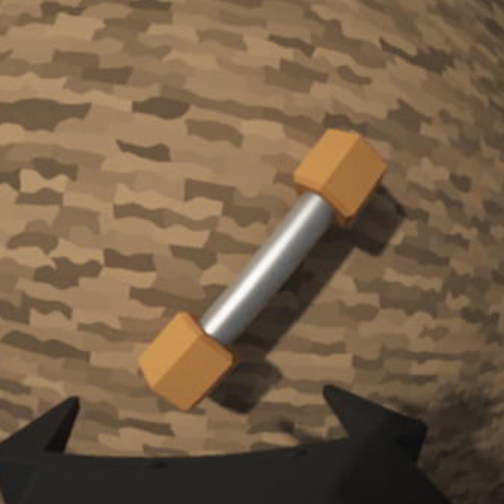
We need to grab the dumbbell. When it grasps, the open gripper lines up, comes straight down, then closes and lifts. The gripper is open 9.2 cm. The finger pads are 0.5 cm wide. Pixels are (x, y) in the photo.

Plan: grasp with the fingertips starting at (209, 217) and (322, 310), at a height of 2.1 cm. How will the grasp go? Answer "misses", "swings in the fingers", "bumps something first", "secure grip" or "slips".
secure grip
